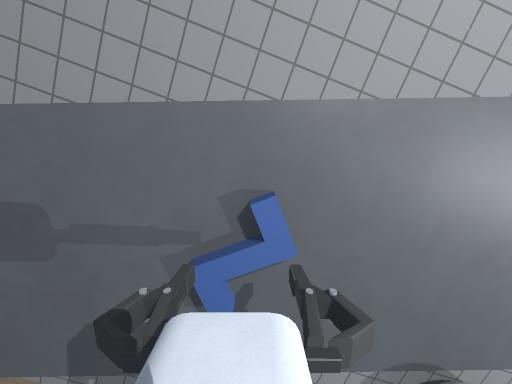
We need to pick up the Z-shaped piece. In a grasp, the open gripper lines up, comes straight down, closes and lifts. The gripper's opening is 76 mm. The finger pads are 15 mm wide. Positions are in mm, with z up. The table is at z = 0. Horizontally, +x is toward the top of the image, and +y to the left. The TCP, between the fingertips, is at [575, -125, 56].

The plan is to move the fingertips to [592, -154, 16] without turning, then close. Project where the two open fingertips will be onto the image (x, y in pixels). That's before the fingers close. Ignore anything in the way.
[235, 232] and [312, 232]

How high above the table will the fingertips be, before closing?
16 mm

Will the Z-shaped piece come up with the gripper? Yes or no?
Yes
